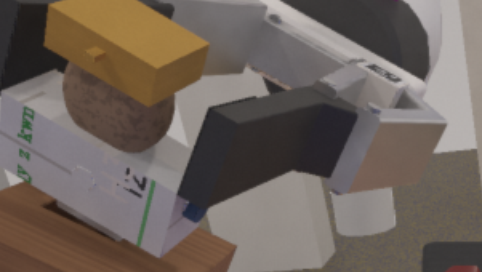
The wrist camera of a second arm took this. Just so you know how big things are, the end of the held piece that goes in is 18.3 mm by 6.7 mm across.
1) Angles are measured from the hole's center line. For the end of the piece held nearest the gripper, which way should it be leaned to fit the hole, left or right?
right

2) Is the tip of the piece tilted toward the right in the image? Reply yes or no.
yes

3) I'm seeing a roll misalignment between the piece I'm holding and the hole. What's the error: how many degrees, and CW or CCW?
4.8° CW

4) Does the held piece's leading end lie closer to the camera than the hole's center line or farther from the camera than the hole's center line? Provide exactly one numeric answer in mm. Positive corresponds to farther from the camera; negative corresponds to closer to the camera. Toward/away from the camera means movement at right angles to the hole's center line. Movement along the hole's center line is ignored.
-1.0

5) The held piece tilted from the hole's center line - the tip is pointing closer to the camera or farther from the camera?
farther

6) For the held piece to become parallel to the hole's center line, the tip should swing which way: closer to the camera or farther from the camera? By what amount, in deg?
13.7° closer

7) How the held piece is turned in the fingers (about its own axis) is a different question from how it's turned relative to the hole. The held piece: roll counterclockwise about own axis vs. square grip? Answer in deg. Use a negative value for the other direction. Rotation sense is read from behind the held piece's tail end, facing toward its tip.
-0.2

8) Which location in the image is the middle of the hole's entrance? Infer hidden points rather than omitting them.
(87, 218)

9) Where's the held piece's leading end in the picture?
(97, 218)

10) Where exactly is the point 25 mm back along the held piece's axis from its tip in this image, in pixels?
(111, 140)

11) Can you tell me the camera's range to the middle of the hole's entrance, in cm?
20.9 cm

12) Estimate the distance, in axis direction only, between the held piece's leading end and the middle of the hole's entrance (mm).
1.3

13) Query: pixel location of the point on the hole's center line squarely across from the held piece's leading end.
(88, 214)

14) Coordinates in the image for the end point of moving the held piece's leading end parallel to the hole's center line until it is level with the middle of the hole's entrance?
(96, 222)
